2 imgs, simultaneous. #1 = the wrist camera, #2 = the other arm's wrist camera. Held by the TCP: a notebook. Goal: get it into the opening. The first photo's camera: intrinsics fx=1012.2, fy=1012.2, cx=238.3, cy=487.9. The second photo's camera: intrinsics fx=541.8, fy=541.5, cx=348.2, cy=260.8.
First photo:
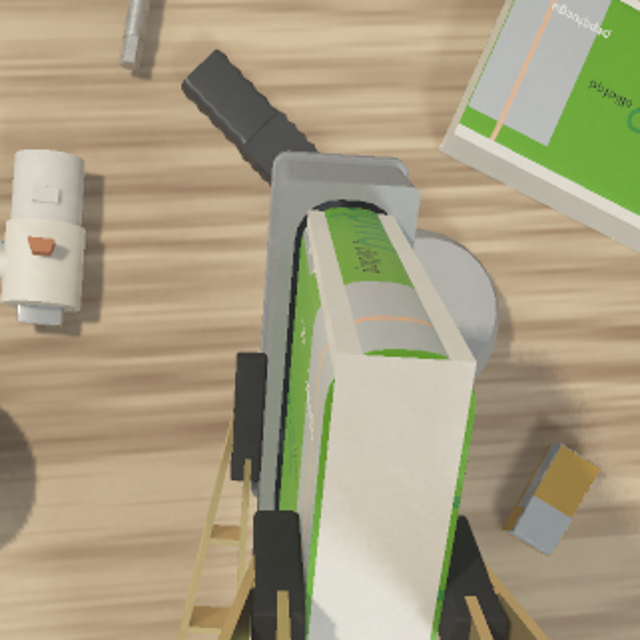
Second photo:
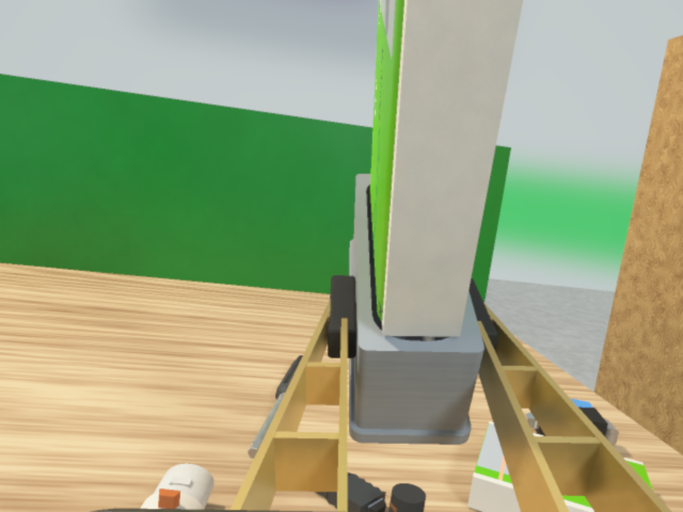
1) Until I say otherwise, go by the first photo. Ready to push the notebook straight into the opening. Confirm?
Yes. It's lined up and straight, so push it straight in.
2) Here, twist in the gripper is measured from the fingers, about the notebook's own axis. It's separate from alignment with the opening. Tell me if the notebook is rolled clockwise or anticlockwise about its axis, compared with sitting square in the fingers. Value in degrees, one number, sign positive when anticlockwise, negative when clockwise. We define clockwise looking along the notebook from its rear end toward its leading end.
-2
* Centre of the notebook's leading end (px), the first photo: [333, 384]
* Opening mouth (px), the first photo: [332, 382]
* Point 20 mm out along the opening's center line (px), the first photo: [338, 414]
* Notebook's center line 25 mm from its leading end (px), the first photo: [340, 426]
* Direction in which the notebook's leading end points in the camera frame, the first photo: [0.02, -0.44, 0.90]
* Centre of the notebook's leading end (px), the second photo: [407, 241]
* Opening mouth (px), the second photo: [406, 243]
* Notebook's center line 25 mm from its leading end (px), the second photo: [414, 164]
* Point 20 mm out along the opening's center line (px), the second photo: [412, 183]
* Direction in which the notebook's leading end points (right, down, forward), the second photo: [-0.02, 0.81, 0.59]
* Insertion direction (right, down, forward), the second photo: [-0.02, 0.81, 0.59]
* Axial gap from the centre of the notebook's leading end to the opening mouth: 1 mm
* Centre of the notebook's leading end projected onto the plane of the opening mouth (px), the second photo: [407, 243]
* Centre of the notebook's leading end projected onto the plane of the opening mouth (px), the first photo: [332, 383]
